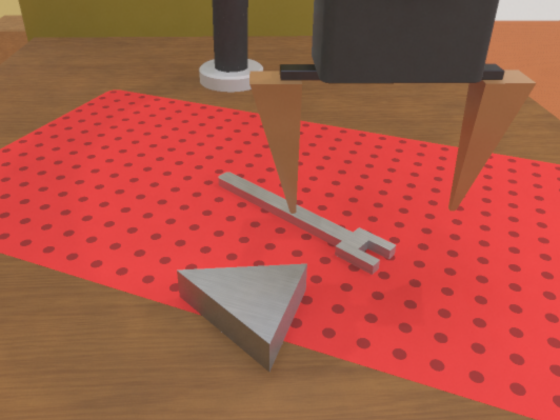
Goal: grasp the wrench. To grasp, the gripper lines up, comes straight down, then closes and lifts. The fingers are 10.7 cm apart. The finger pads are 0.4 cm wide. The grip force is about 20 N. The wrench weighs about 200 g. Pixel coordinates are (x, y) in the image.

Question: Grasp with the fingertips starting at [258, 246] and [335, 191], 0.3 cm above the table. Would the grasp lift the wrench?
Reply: Yes
